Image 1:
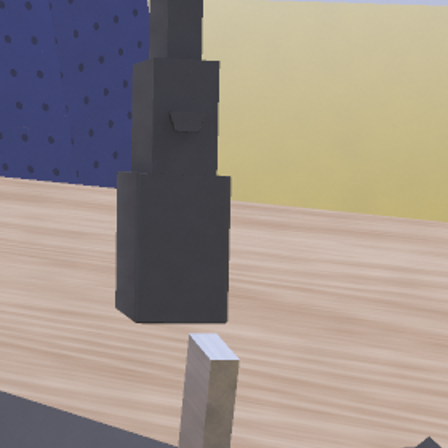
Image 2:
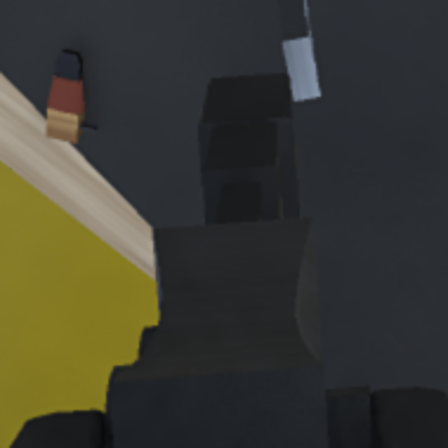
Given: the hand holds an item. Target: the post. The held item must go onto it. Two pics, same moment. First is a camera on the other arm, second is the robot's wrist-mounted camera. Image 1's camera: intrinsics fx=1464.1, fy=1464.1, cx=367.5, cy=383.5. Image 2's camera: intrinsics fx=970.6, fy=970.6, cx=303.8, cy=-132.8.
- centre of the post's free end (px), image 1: [213, 346]
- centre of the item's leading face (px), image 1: [169, 316]
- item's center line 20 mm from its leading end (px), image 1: [172, 191]
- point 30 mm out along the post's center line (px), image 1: [231, 174]
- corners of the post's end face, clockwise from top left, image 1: [188, 333], [216, 333], [239, 359], [211, 360]
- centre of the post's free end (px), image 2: [301, 69]
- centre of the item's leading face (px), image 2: [253, 135]
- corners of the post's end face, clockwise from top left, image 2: [282, 42], [308, 36], [320, 96], [294, 101]
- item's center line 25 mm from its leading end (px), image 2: [249, 195]
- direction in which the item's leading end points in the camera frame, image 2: [-0.02, -0.10, 1.00]
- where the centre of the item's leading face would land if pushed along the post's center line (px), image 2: [253, 111]
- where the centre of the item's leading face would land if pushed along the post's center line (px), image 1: [165, 361]
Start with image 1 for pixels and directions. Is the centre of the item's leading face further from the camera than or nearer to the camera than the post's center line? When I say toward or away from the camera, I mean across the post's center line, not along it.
nearer
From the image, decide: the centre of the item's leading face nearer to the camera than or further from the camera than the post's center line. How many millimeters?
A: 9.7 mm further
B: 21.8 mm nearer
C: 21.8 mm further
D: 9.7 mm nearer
D
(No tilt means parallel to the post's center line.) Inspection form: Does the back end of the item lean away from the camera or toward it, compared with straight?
The back end leans 12.5° away from the camera.
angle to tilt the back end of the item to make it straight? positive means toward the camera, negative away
+12.5°
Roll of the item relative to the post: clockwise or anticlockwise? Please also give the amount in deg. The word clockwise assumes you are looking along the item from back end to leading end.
6.7° clockwise
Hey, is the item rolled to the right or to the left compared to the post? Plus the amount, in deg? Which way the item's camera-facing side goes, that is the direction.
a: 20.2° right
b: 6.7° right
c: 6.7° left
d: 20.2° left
c
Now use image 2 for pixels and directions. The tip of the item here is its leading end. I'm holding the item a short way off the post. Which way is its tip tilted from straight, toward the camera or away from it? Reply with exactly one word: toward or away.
away
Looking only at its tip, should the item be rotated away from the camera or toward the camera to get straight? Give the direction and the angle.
Toward the camera, 13.1°
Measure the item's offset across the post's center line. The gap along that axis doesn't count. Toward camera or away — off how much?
8.0 mm away from the camera.
